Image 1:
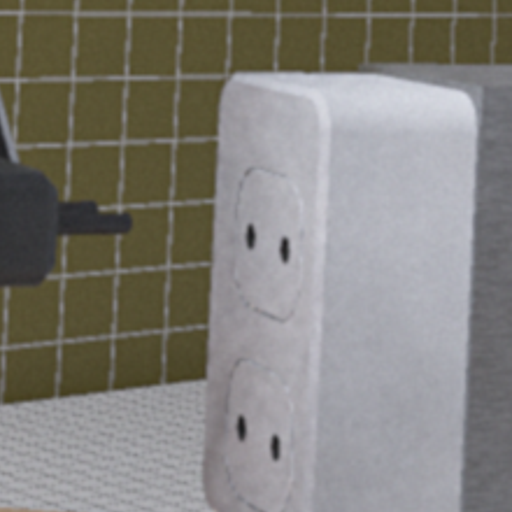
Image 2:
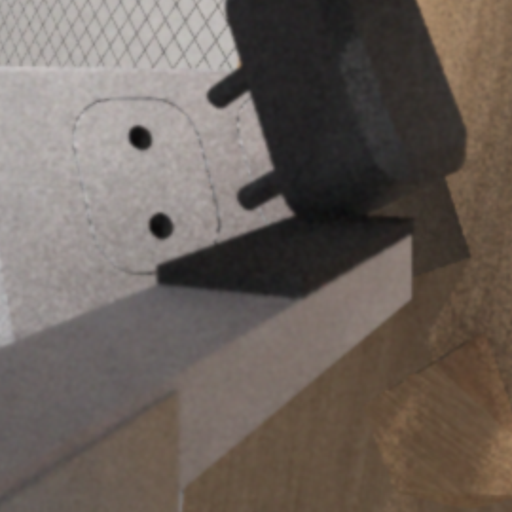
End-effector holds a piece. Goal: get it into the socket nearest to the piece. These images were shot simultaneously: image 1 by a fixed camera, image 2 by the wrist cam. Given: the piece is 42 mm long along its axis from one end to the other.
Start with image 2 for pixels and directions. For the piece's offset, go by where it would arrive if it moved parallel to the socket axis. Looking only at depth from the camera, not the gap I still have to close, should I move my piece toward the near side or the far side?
Toward the far side.
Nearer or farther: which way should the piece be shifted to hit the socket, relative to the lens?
Farther
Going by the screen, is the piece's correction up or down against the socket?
The correction is up on the screen.
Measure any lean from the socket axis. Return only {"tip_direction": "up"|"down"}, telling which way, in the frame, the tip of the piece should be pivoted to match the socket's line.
{"tip_direction": "up"}
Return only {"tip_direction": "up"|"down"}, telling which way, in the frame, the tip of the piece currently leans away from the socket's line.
{"tip_direction": "down"}
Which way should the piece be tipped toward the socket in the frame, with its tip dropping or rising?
rising
